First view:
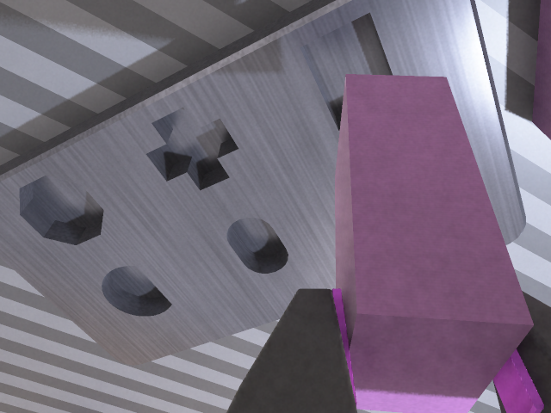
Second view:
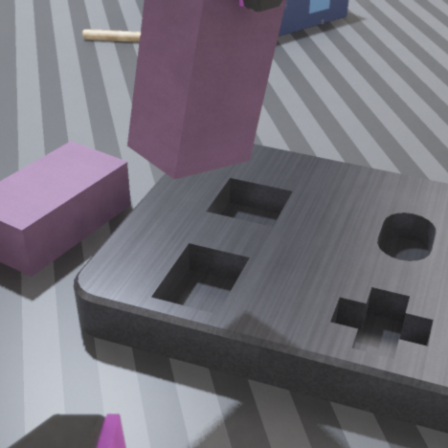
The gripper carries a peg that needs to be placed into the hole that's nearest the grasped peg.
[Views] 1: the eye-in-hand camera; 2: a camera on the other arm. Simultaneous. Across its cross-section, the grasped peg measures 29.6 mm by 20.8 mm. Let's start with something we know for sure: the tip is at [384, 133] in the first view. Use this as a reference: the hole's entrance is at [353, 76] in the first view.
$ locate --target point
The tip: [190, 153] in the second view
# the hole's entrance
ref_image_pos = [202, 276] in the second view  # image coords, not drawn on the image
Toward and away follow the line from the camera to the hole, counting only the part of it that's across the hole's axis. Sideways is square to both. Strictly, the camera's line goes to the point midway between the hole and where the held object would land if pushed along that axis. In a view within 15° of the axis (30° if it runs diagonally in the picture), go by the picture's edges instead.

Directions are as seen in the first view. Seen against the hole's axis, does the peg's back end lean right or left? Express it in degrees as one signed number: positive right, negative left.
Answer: -8
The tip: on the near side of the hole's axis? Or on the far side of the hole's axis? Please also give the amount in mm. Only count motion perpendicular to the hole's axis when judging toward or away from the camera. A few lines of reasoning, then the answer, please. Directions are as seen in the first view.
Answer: The first view: tip at [384, 133], hole at [353, 76]
The second view: tip at [190, 153], hole at [202, 276]
Let g be the gap along the axis, d the offset away from the first view's camera, and s the offset to the right in the first view
s ≈ 2.5 mm
In the first view it looks 14.7 mm out along the axis: 0.36 g + 0.93 d - 0.02 s = 14.7
In the second view it looks 35.9 mm out along the axis: 0.78 g + 0.58 d + 0.25 s = 35.9
Solving: g = 46.9 mm, d = -2.3 mm
Answer: 2.3 mm to the near side
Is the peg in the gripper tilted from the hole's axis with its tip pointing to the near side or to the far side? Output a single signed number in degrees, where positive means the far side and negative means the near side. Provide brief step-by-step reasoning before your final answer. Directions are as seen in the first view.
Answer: If it were straight, the peg would be seen about 29° from end-on
It's seen about 37° from end-on
Its back end leans 37 - 29 = 8° to the far side, so its tip points to the near side
Answer: -8
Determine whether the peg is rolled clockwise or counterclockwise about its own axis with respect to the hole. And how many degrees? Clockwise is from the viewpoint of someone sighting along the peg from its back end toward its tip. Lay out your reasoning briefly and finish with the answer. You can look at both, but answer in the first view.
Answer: Across its tip, its midline runs from [339, 131] to [430, 134]
Matched to the hole, that would run from [342, 147] to [429, 117]
So it's rolled about 27° clockwise
Answer: 27° clockwise
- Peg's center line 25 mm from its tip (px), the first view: [395, 209]
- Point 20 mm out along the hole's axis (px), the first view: [361, 100]
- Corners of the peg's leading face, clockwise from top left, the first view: [345, 73], [446, 76], [416, 182], [334, 178]
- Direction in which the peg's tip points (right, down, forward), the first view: [0.08, -0.71, 0.70]
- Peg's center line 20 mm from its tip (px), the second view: [201, 88]
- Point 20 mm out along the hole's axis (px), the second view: [201, 227]
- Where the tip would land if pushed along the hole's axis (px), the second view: [192, 278]
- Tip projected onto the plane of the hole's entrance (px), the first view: [358, 66]
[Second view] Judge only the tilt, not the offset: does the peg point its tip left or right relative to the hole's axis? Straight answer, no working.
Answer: Left
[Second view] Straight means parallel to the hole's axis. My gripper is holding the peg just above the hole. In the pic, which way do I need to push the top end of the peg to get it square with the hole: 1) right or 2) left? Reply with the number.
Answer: 2
